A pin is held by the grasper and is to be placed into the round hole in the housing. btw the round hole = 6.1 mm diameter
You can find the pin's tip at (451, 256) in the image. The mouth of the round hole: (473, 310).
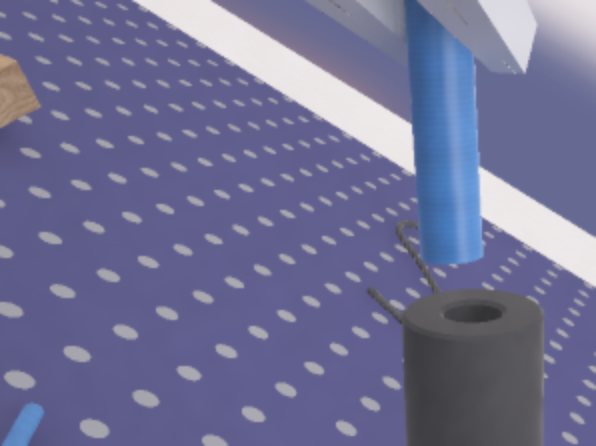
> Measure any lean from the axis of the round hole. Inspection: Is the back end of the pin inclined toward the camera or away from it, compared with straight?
The back end is inclined 3° away from the camera.
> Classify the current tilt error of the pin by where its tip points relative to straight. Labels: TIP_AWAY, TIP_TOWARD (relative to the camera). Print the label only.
TIP_TOWARD
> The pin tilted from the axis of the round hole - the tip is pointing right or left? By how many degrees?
right, 2 degrees
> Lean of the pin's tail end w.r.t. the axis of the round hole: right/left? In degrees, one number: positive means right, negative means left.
-2
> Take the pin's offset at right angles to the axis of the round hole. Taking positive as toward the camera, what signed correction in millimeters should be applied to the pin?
-11 mm
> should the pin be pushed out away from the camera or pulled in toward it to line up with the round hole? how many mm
pushed out away from the camera, 11 mm
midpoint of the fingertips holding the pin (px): (469, 46)
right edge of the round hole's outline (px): (502, 310)
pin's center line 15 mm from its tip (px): (442, 86)
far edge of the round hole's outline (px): (472, 300)
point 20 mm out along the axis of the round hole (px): (471, 116)
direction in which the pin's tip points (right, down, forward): [0.03, 0.97, 0.25]
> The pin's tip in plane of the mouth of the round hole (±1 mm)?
no
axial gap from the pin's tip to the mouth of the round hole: 9 mm
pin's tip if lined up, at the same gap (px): (472, 225)
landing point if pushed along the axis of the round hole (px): (453, 351)
